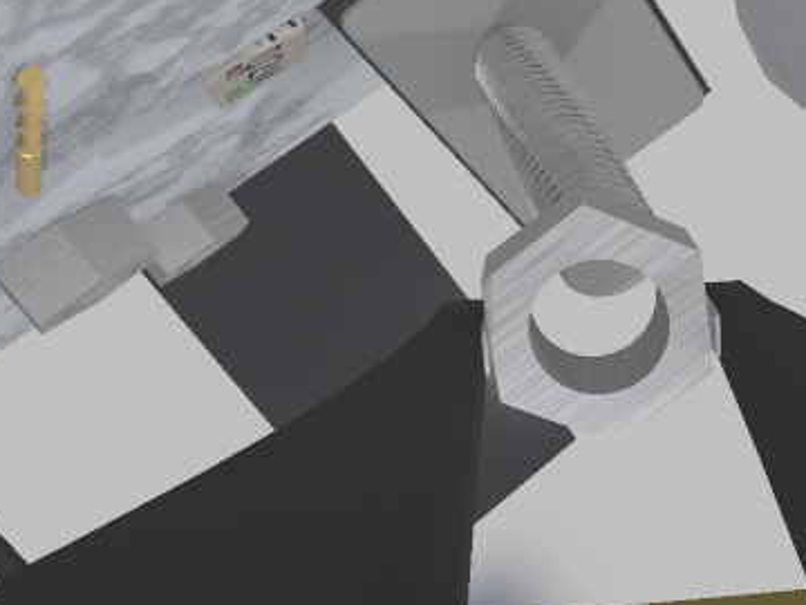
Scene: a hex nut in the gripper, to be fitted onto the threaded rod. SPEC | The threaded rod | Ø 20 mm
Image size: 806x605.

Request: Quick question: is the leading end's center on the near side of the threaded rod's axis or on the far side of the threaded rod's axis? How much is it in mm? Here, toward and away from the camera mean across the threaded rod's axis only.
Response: Near side, 2.3 mm
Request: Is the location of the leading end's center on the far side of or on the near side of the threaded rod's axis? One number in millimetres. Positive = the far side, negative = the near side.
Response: -2.3
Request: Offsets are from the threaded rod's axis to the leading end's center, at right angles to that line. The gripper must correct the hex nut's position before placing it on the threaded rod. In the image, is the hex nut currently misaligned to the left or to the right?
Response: To the left
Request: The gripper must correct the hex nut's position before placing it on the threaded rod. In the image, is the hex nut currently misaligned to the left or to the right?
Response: To the left
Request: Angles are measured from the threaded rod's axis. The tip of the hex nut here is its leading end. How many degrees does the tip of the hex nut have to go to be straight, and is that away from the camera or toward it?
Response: 25.7°, toward the camera
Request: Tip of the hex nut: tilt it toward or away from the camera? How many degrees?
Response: Toward, 25.7°
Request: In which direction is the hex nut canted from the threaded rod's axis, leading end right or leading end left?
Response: Right
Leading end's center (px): (593, 296)
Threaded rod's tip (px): (612, 254)
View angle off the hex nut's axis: 16.3°
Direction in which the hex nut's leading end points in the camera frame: [-0.08, -0.27, 0.96]
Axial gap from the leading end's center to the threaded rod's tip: 10.2 mm
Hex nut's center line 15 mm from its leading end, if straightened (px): (620, 355)
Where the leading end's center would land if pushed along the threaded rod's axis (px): (576, 260)
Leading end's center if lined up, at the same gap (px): (630, 289)
